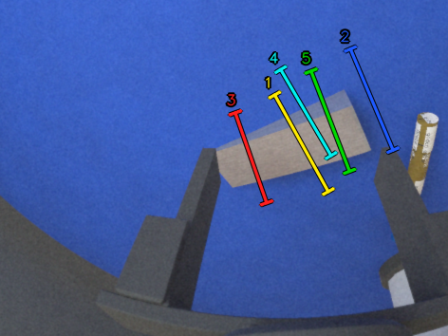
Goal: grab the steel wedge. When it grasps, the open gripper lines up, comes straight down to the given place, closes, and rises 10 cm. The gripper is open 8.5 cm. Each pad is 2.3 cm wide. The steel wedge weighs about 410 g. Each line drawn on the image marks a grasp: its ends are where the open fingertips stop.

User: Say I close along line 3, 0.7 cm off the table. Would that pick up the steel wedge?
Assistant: No
